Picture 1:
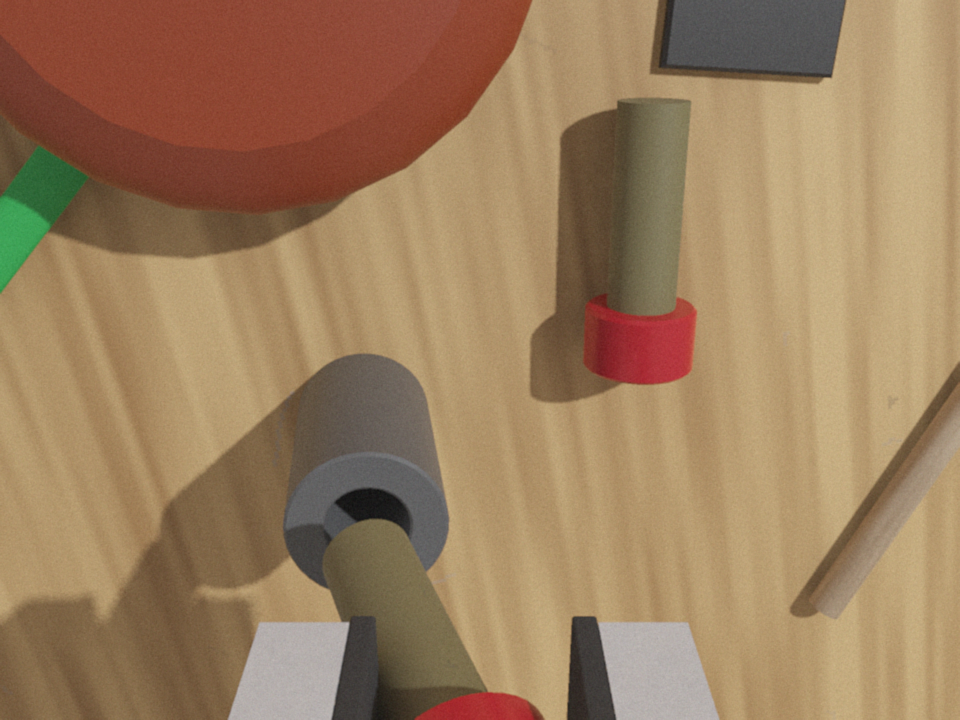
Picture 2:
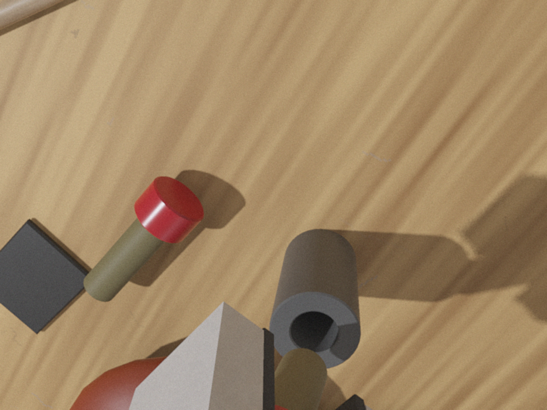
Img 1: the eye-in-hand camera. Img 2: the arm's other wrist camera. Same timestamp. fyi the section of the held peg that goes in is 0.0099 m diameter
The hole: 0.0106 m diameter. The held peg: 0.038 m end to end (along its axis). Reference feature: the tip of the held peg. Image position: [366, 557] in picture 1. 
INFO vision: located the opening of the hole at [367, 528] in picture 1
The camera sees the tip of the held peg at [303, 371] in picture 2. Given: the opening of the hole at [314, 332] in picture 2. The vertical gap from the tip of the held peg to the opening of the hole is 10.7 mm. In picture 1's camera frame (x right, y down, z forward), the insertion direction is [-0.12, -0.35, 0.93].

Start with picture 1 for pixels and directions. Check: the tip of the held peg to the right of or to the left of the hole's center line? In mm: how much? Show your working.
Leading end at [366, 557], hole at [367, 528]
Gap along the axis ≈ 10.7 mm
Pushed straight in, it lands at [365, 508]
Its miss has a component of 1.0 px to the left
Scale that way ≈ 8.35 px/mm
Offset = 1.0 / 8.35 = 0.1 mm
Final answer: 0.1 mm left
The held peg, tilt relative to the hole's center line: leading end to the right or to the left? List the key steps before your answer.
Leading end at [366, 557]
20 mm back along its center line: [424, 687]
If it were straight, that would be at [370, 680]
The difference has a component of 54.9 px to the right
At about 11.14 px/mm, that's 54.9 / 11.14 = 4.9 mm
Its tail end leans asin(4.9 / 20) = 14° that way, so its leading end points to the left
Final answer: left
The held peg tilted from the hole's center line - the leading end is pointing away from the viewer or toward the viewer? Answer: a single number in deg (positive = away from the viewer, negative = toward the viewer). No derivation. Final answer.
-5
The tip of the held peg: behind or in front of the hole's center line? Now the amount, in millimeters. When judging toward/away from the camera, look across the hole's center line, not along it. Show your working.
Picture 1: leading end at [366, 557], hole at [367, 528]
Picture 2: leading end at [303, 371], hole at [314, 332]
Let g be the gap along the axis, d the offset away from picture 1's camera, and s the offset to the right in picture 1
s ≈ -0.1 mm
In picture 1 it looks 3.1 mm out along the axis: 0.51 g + 0.86 d = 3.1
In picture 2 it looks 7.8 mm out along the axis: 0.56 g - 0.62 d - 0.54 s = 7.8
Solving: g = 10.8 mm, d = -2.8 mm
Final answer: 2.8 mm in front
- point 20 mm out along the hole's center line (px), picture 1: [370, 630]
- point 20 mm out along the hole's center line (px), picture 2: [309, 395]
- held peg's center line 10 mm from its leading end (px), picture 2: [293, 394]
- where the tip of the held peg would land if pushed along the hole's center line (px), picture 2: [306, 340]
